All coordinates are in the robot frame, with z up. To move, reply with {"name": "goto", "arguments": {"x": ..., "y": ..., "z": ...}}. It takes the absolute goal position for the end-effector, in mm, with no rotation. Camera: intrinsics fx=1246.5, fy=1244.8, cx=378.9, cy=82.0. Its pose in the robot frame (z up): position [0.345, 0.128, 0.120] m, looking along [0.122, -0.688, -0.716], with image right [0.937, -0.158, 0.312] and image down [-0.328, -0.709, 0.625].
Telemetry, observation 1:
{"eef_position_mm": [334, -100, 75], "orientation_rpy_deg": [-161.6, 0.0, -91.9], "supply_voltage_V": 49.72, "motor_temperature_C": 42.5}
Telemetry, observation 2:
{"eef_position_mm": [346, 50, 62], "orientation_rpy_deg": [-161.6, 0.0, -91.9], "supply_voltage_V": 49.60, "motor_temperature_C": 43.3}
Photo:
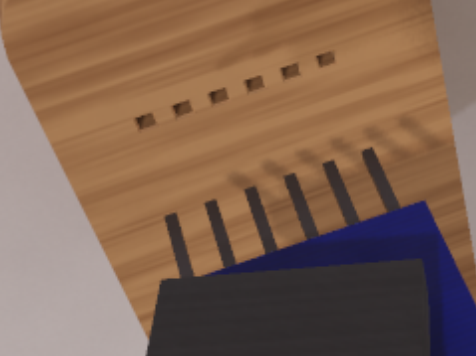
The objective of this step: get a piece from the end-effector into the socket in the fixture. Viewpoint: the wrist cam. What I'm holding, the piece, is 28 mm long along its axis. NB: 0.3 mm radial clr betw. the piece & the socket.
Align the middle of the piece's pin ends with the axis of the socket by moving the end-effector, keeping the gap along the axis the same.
{"name": "goto", "arguments": {"x": 346, "y": 50, "z": 62}}
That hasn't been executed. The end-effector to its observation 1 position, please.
{"name": "goto", "arguments": {"x": 334, "y": -100, "z": 75}}
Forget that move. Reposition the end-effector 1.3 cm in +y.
{"name": "goto", "arguments": {"x": 346, "y": 63, "z": 62}}
